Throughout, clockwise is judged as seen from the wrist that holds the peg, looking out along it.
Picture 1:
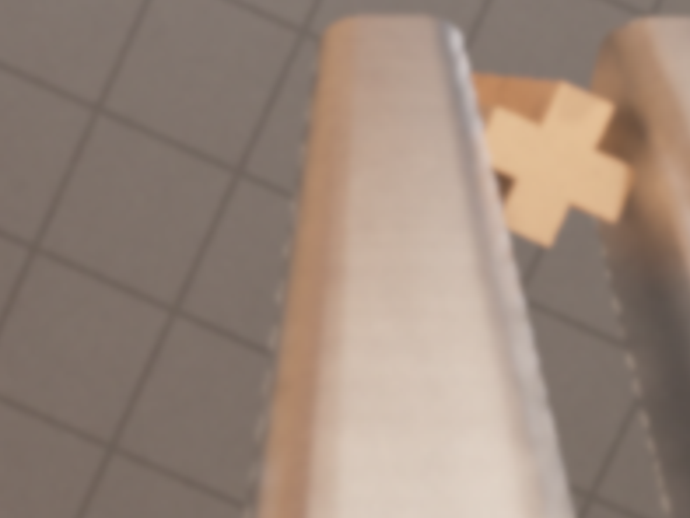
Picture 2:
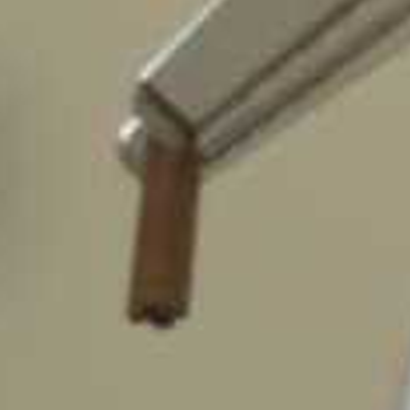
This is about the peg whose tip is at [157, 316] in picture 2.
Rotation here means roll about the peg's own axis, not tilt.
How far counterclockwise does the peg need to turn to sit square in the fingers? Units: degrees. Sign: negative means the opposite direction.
+24

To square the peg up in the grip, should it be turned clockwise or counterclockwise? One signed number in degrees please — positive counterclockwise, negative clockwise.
+24
